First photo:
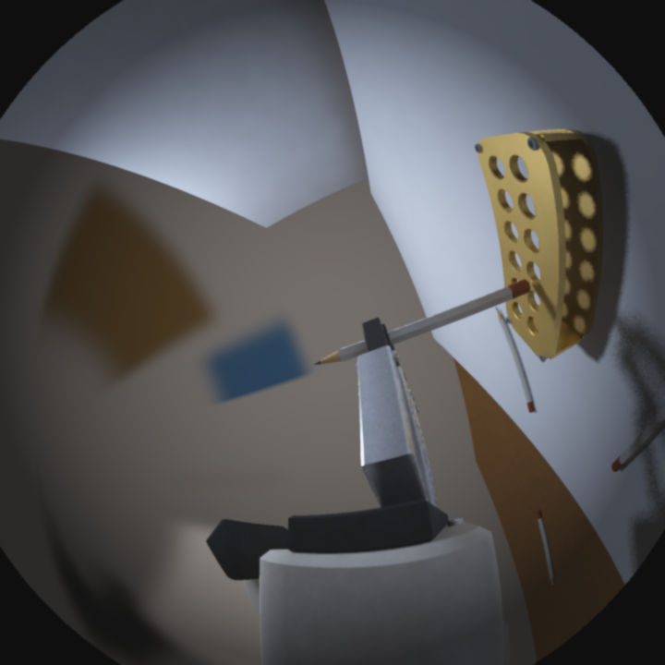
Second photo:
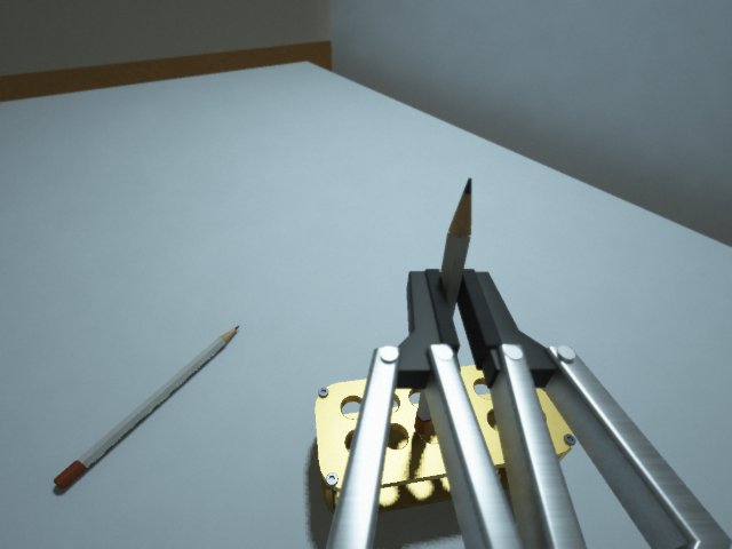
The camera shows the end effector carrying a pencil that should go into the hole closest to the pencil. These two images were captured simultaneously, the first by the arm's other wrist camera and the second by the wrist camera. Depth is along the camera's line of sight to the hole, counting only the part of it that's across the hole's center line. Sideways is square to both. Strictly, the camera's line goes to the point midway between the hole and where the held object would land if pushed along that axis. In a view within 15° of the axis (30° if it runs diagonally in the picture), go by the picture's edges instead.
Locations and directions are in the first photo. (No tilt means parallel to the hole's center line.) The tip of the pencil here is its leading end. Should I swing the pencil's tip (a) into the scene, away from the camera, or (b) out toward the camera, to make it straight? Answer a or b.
a
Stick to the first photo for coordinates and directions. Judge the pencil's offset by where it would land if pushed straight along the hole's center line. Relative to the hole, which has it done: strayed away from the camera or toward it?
away
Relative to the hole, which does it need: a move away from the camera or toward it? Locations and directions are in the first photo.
toward
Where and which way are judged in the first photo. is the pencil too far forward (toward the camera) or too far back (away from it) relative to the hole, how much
too far back, 3.5 mm
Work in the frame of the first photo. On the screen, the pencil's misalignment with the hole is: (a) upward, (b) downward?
(b) downward
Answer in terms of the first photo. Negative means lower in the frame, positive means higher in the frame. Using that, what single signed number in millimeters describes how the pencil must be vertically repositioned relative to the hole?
+4.7 mm
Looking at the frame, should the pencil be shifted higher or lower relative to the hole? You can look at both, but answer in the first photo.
Higher
